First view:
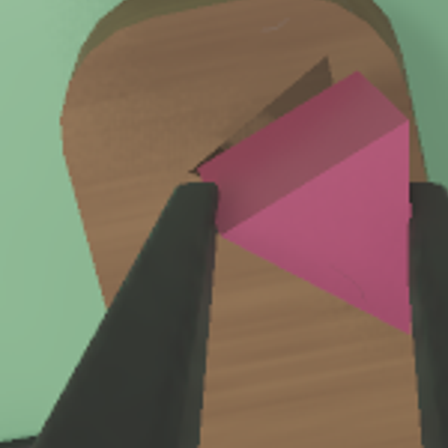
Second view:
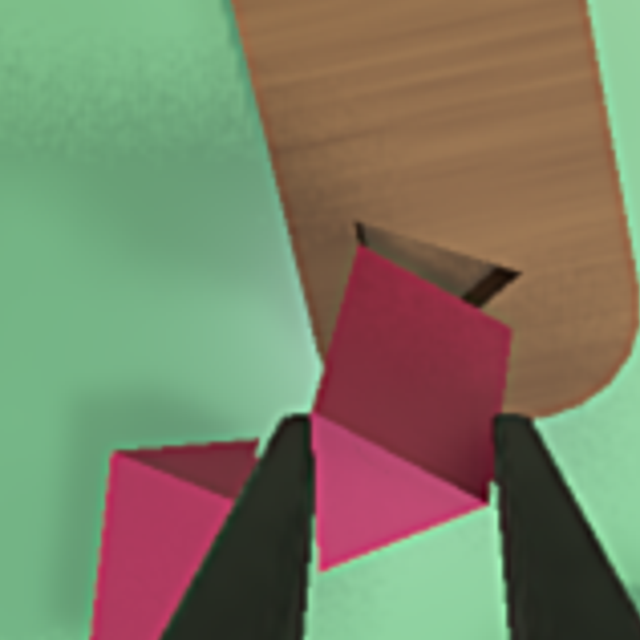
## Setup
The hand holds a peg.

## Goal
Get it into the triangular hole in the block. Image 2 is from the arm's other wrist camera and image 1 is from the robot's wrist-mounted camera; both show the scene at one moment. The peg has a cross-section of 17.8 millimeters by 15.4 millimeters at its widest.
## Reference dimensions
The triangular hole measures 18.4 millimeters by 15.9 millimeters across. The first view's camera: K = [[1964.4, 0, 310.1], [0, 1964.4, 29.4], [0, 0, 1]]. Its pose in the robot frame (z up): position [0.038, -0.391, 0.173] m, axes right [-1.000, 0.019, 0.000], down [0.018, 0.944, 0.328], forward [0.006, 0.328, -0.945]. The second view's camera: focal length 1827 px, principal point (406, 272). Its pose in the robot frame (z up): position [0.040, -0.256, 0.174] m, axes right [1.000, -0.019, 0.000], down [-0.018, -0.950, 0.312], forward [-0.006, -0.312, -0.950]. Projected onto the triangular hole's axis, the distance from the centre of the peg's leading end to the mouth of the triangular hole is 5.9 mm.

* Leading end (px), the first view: (305, 164)
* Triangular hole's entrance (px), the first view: (293, 151)
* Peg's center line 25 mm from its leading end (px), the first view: (340, 220)
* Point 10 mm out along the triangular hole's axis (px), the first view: (292, 193)
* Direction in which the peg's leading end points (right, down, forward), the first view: [-0.12, -0.12, 0.99]
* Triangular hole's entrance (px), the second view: (422, 293)
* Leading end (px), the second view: (411, 323)
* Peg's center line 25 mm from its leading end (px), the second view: (378, 471)
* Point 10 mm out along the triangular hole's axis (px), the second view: (423, 325)
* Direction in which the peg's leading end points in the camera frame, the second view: [0.12, -0.50, 0.86]
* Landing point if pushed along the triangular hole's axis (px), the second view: (411, 303)
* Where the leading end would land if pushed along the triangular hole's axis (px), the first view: (305, 140)

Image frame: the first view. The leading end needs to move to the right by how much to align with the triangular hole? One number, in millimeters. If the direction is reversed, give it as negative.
-1.2

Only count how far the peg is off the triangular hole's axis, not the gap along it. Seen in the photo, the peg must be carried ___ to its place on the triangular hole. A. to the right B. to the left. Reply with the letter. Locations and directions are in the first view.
B

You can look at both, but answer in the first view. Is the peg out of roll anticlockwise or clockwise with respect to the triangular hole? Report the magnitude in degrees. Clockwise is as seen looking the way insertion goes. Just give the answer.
Clockwise, 12°

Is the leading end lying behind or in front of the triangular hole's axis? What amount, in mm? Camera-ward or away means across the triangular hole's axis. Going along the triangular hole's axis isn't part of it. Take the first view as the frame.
In front, 1.2 mm

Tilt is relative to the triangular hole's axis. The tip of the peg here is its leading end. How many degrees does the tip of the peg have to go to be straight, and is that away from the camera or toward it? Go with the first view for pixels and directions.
12°, toward the camera
